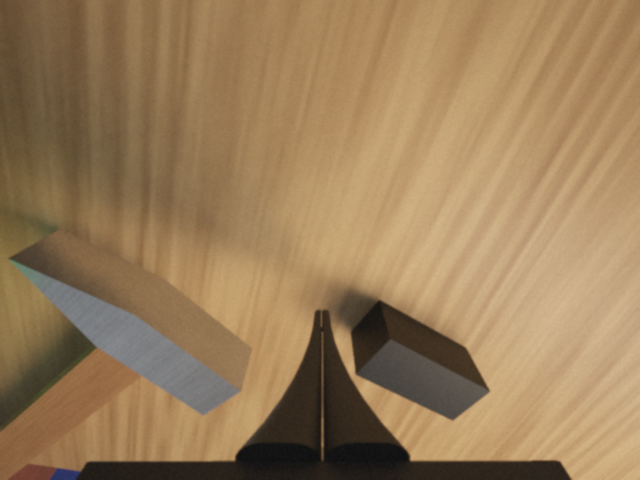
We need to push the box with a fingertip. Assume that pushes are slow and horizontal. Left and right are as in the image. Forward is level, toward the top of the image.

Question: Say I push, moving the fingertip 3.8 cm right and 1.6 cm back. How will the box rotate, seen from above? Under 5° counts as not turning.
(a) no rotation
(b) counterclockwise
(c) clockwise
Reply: c
